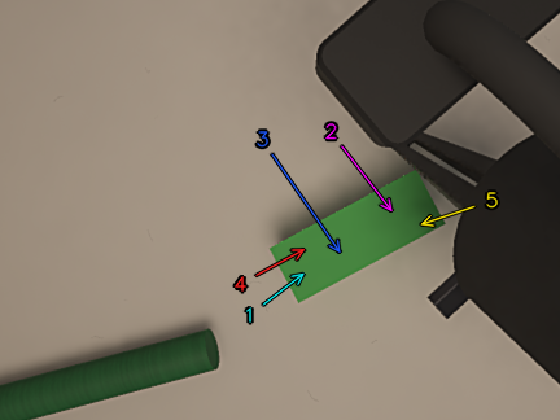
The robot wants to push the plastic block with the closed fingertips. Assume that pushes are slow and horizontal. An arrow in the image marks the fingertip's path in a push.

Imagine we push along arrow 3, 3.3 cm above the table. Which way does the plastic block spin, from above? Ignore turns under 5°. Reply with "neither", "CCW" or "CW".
CCW
